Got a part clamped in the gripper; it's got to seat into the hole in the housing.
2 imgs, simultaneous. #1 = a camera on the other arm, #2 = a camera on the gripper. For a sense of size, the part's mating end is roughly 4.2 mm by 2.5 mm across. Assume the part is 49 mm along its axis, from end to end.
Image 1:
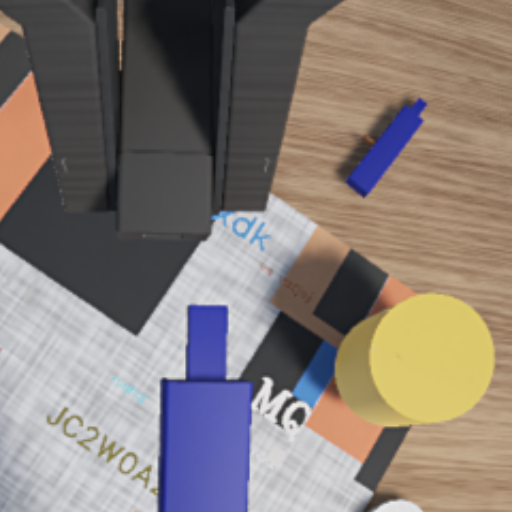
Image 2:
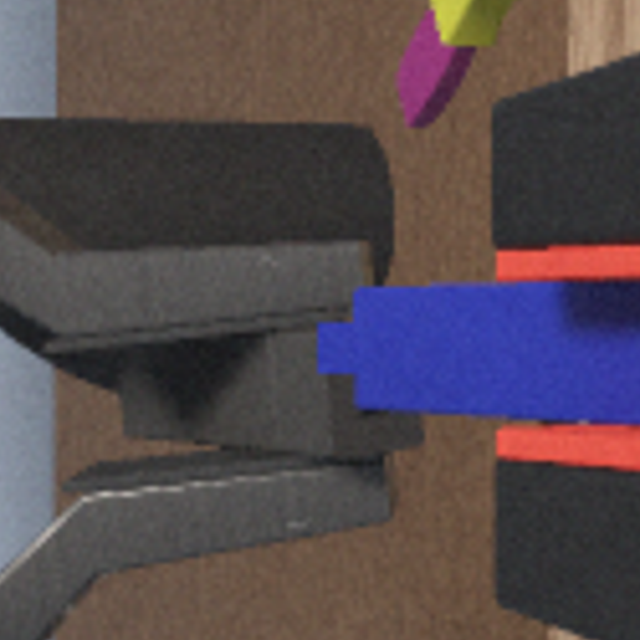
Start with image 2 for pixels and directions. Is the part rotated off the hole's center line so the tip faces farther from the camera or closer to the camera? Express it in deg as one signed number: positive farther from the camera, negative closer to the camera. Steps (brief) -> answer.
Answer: Tip at (329, 346)
30 mm back along its center line: (548, 350)
If it were straight, that would be at (548, 350)
The difference has a component of 0.0 px farther from the camera
At about 11.43 px/mm, that's 0.0 / 11.43 = 0.0 mm
Its rear end leans asin(0.0 / 30) = 0° that way
Answer: 0
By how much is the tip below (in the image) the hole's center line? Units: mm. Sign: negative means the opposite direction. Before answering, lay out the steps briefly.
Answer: Tip at (329, 346), hole at (374, 390)
Gap along the axis ≈ 8.4 mm
Pushed straight in, it lands at (279, 346)
Its miss has a component of 41.0 px up in the image
Scale that way ≈ 11.51 px/mm
Offset = 41.0 / 11.51 = 3.6 mm
Answer: -3.6
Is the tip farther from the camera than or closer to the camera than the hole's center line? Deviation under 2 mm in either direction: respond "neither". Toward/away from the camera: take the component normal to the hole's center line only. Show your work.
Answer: Image 2: tip at (329, 346), hole at (374, 390)
Image 1: tip at (207, 304), hole at (163, 236)
Let g be the gap along the axis, d the offset away from image 2's camera, and s the offset downward in image 2
s ≈ -3.6 mm
In image 2 it looks -3.9 mm out along the axis: 0.53 g + 0.85 d + 0.02 s = -3.9
In image 1 it looks 7.3 mm out along the axis: 0.99 g + 0.11 d - 0.02 s = 7.3
Solving: g = 8.4 mm, d = -9.7 mm
Answer: Closer
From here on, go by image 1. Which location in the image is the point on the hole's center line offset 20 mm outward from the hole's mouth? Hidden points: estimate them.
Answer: (159, 400)
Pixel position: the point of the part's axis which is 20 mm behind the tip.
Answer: (202, 484)
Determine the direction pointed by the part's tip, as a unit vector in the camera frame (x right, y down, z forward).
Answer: [0.02, -1.00, 0.05]
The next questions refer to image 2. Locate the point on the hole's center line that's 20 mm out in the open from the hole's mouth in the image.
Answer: (507, 396)
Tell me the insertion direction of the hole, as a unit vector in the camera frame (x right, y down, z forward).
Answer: [-0.55, -0.01, 0.83]
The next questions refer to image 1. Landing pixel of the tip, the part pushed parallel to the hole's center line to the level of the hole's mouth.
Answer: (208, 228)
